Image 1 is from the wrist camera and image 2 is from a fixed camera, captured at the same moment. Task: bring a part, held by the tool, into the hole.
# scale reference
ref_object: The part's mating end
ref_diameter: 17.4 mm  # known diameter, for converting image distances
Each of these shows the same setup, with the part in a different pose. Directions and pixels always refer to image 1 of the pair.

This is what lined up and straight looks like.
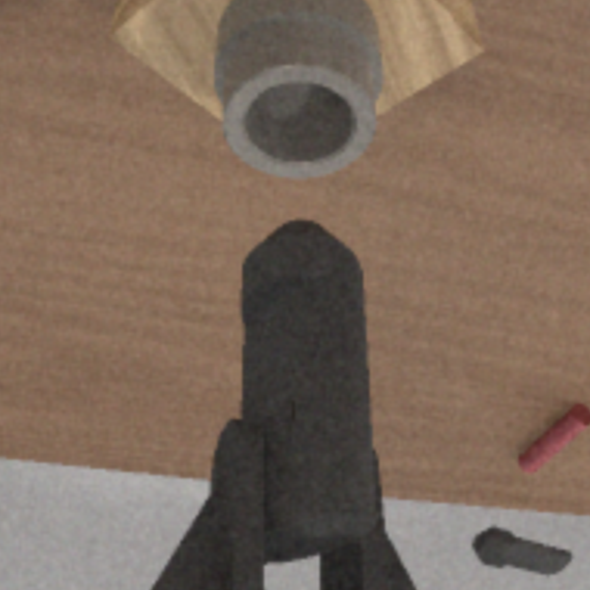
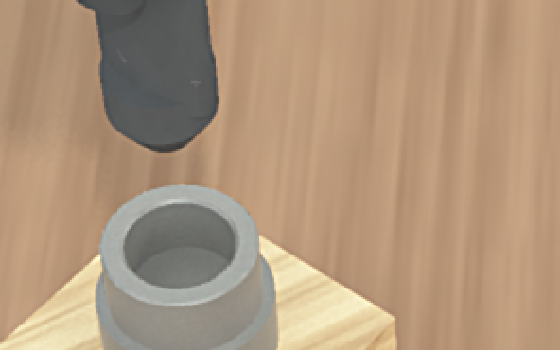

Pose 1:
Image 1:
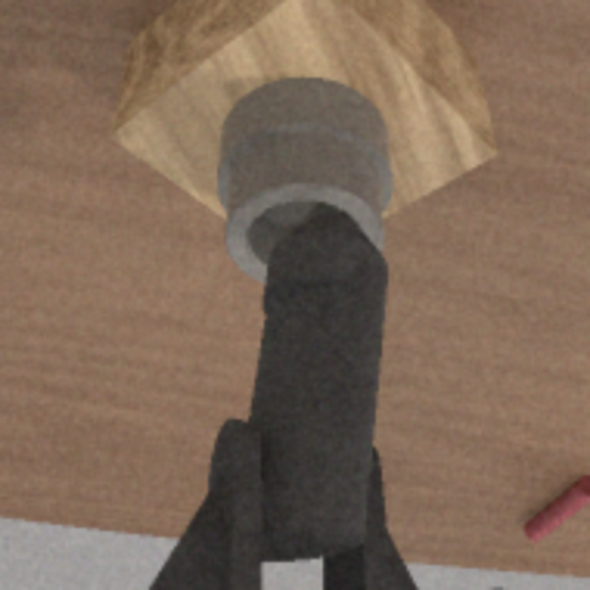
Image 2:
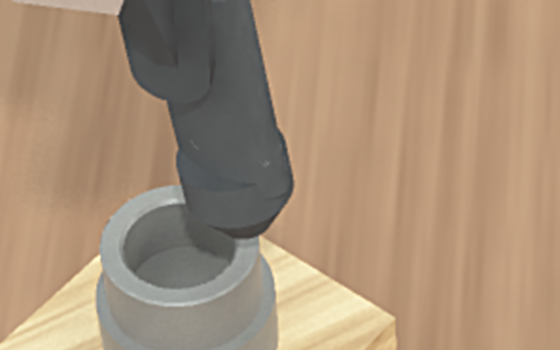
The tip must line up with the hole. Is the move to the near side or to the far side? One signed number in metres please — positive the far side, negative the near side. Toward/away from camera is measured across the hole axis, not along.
0.011
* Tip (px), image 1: (333, 230)
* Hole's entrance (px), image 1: (304, 242)
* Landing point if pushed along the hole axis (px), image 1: (332, 194)
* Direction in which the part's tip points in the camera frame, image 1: [0.12, -0.89, 0.44]

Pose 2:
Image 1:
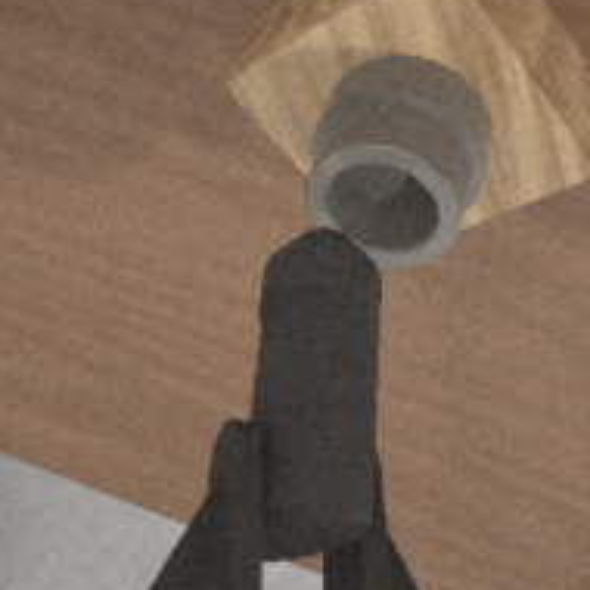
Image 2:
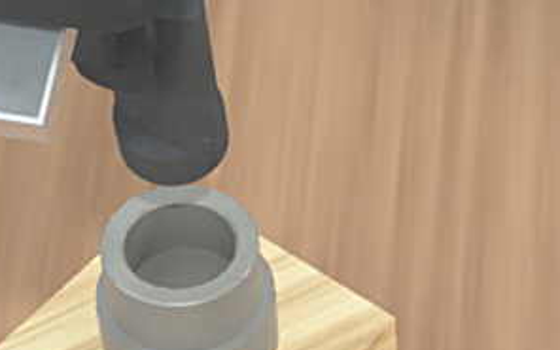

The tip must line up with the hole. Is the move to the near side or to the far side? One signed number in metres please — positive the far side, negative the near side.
0.000
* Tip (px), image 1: (325, 245)
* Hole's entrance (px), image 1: (380, 210)
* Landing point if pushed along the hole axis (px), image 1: (343, 195)
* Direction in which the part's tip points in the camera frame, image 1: [0.08, -0.83, 0.55]
